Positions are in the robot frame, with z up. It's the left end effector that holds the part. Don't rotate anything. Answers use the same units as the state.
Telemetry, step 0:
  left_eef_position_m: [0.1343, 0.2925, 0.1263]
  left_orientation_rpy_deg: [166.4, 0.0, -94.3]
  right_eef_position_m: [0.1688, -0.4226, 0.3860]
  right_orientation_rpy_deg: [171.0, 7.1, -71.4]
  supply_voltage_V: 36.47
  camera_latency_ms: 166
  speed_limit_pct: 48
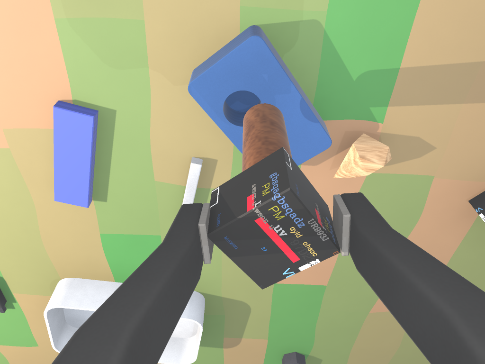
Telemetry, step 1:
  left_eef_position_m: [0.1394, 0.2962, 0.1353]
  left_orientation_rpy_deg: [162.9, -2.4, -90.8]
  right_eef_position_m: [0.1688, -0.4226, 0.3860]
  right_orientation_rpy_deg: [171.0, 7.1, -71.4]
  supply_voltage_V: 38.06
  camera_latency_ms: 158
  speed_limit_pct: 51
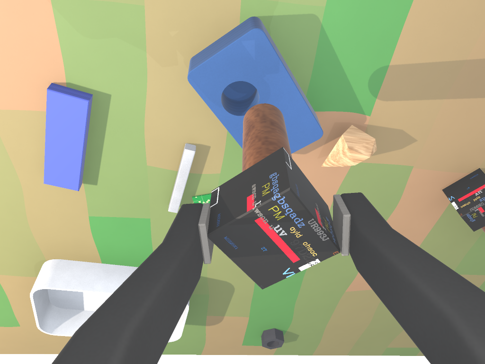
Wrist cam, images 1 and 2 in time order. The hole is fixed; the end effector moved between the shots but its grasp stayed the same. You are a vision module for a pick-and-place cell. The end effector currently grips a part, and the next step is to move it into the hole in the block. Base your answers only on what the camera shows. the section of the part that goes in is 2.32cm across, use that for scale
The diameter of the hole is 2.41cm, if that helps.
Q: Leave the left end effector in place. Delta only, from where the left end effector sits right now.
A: [0.0000, 0.0000, 0.0000]

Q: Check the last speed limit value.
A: 51%
